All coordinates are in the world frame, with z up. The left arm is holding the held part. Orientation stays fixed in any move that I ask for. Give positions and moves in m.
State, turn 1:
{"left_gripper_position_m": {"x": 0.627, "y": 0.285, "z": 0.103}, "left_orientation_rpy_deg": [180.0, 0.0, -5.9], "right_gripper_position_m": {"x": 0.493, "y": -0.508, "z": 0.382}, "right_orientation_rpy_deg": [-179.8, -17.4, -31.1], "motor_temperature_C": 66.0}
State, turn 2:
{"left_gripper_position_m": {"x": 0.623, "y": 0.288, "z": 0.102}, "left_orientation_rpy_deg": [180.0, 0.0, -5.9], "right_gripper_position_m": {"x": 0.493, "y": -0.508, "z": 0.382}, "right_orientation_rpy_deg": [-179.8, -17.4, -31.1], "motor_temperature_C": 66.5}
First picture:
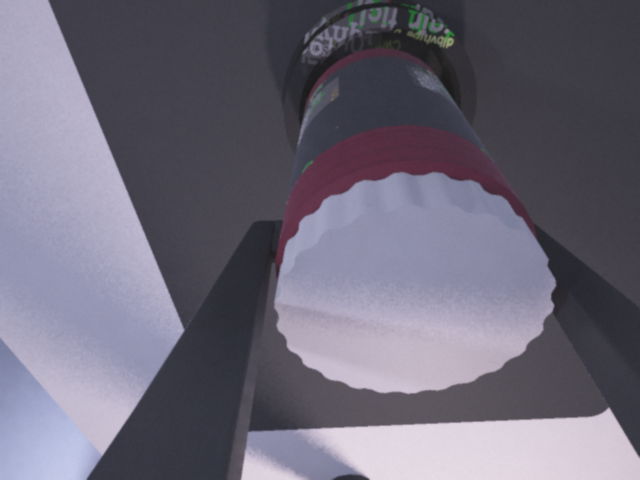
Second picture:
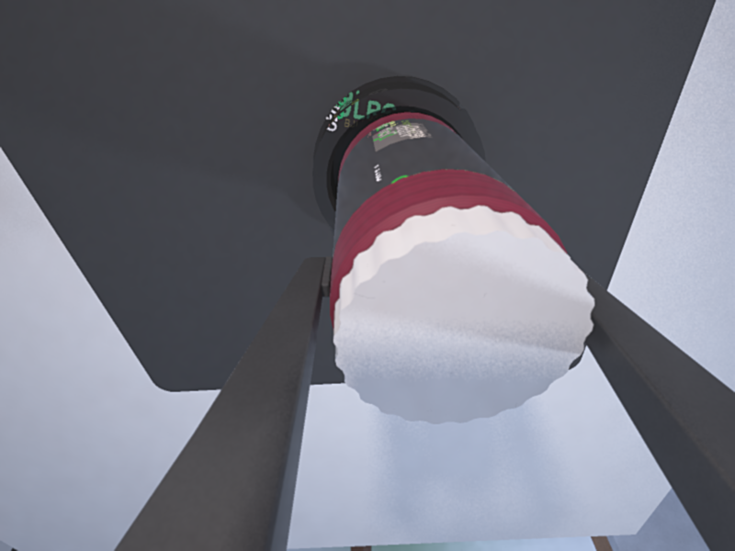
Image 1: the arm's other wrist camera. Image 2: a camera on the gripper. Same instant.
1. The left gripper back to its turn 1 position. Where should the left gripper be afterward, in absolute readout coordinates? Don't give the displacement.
{"x": 0.627, "y": 0.285, "z": 0.103}
